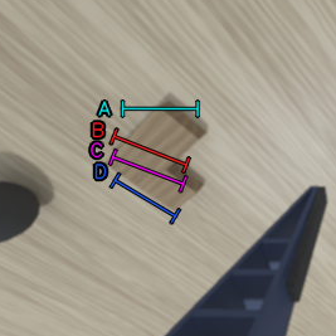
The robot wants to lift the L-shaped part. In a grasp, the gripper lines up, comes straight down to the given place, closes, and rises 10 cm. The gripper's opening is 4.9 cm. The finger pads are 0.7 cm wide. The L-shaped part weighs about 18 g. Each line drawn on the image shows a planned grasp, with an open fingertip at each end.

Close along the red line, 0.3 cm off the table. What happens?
It's held firmly, and lifts cleanly.
